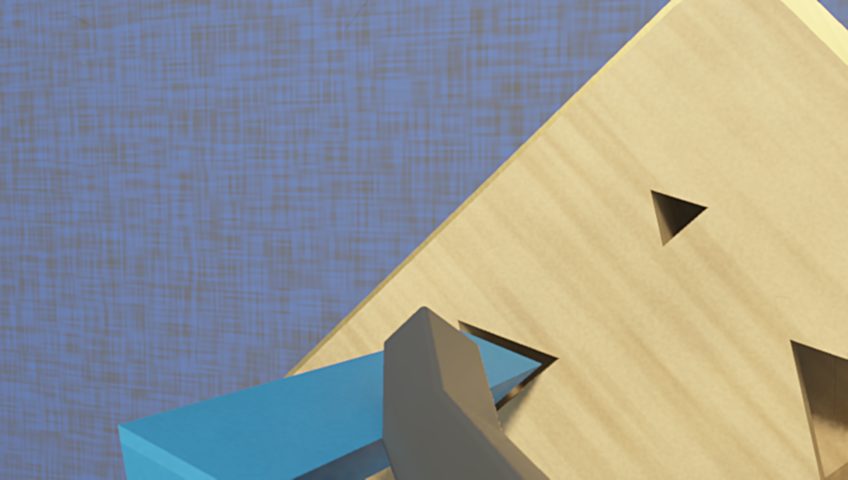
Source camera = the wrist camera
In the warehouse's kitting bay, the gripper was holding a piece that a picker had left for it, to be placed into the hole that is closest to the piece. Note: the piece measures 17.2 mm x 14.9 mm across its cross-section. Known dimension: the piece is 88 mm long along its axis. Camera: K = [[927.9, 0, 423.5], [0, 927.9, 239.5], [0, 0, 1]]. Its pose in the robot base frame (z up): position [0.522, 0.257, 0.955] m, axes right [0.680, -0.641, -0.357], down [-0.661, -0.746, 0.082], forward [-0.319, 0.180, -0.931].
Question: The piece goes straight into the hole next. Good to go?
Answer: Not yet. Tilt the piece's tail end 4.8 deg to the right and 3.0 deg toward the bottom of the picture, pivoting on its tip. Then slide it straight in.

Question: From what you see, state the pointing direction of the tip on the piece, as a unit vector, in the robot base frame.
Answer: [0.02, -0.10, -1.00]

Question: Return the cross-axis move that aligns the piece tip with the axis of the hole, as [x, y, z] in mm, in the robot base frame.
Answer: [0.0, -0.2, 0.0]

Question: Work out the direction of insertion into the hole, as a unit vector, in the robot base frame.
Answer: [0.00, 0.00, -1.00]
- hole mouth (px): (498, 367)
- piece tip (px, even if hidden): (492, 370)
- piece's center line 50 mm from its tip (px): (355, 427)
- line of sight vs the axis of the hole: 20.6 deg
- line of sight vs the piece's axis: 23.4 deg
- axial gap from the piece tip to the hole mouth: 3.4 mm
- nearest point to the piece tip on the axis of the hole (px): (493, 371)
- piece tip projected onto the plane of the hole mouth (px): (497, 366)
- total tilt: 5.7 deg
